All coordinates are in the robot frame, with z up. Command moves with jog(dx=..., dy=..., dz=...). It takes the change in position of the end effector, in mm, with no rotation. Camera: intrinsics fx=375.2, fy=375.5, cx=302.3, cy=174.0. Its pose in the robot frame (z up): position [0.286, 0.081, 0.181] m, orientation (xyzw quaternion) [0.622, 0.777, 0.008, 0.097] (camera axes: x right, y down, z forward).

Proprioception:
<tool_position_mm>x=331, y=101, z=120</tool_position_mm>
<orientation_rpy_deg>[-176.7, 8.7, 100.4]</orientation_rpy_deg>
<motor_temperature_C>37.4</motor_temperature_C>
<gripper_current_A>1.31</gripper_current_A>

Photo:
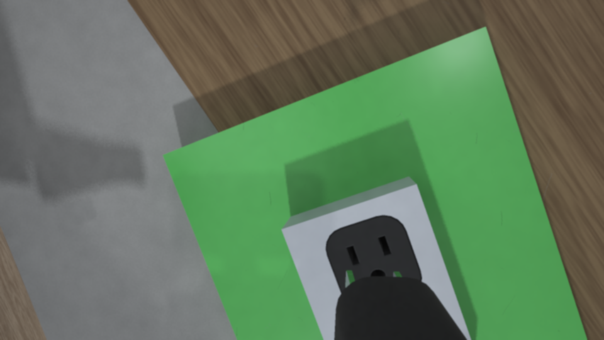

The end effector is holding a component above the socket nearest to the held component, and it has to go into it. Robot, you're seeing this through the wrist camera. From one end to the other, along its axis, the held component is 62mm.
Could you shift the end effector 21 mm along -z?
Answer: jog(dx=0, dy=0, dz=-21)
